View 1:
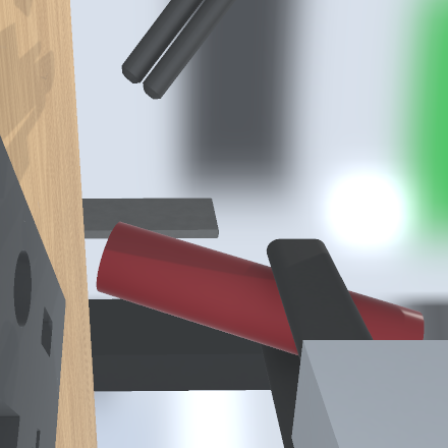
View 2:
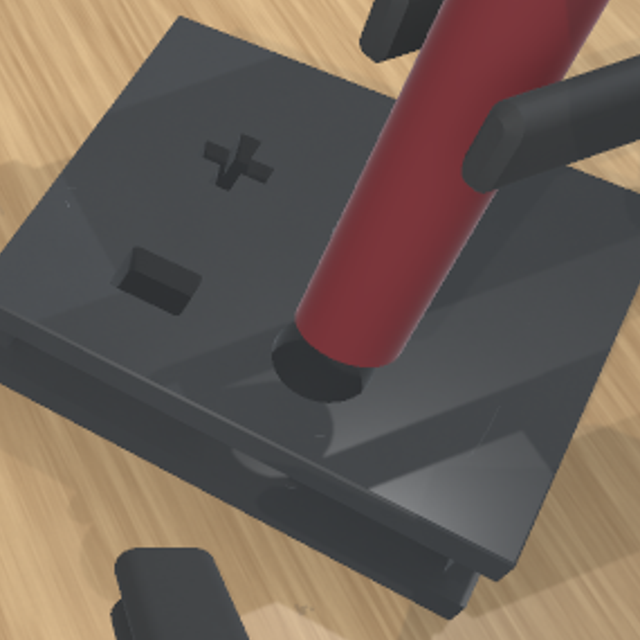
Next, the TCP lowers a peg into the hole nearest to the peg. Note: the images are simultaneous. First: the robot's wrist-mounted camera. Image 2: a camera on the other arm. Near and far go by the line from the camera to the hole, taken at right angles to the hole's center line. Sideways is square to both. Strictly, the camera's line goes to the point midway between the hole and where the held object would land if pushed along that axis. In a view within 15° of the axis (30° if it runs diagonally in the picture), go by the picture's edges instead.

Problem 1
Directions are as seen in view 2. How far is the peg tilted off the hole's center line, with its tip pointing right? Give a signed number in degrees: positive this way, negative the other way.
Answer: -0.5

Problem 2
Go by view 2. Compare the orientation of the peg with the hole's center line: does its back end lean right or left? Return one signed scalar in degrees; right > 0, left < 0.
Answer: +0.5

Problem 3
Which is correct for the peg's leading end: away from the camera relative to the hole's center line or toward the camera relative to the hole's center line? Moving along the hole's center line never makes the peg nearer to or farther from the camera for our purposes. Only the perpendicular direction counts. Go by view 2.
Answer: Toward

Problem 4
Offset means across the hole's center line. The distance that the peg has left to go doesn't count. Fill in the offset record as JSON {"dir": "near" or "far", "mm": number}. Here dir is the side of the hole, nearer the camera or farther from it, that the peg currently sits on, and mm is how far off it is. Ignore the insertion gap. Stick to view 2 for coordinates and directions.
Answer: {"dir": "near", "mm": 6.2}

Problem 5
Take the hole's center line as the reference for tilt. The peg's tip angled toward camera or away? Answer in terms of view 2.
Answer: toward
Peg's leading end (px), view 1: (110, 256)
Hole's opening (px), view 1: (23, 288)
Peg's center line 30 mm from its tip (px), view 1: (253, 301)
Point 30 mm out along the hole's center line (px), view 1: (173, 287)
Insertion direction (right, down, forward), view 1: [-1.00, 0.01, -0.01]
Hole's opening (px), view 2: (322, 358)
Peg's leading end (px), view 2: (348, 330)
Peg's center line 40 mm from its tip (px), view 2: (495, 53)
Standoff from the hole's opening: 17.3 mm
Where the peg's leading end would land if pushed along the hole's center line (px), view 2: (315, 393)
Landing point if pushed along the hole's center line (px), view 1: (24, 257)

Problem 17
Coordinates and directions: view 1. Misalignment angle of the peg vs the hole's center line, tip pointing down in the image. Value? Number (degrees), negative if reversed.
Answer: -17.4

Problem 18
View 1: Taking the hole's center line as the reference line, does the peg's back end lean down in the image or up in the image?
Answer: Down

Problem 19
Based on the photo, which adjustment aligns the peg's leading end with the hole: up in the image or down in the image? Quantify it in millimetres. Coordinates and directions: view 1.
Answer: Down, 6.3 mm

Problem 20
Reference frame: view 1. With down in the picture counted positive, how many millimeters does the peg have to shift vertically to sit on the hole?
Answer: 6.3 mm
